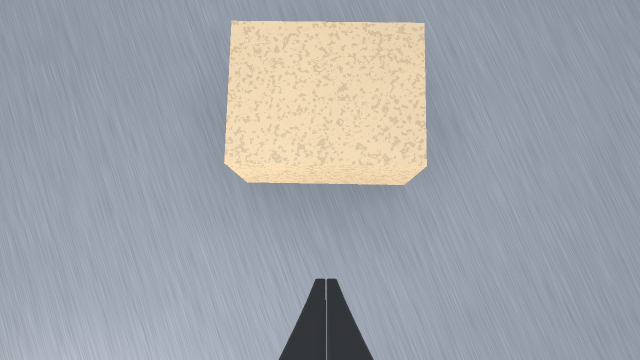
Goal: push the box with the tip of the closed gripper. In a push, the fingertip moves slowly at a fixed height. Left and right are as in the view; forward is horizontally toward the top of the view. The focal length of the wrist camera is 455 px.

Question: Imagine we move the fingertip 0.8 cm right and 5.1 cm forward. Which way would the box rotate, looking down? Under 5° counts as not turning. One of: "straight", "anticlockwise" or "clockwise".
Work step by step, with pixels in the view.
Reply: The push goes from [326, 290] to [349, 138].
In the view, it goes mostly up.
The center of mass is at [326, 111]. Projected to the push's height, it's at [326, 99].
The push's line passes right of the center of mass.
Pushing up, right of the center of mass, turns it counterclockwise.
Answer: anticlockwise

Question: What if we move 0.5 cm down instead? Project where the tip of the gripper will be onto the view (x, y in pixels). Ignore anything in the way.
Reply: [326, 289]

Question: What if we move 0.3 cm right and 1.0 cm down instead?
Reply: [335, 287]

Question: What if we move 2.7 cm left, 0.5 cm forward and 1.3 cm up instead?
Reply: [236, 278]

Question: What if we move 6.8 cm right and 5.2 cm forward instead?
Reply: [523, 137]
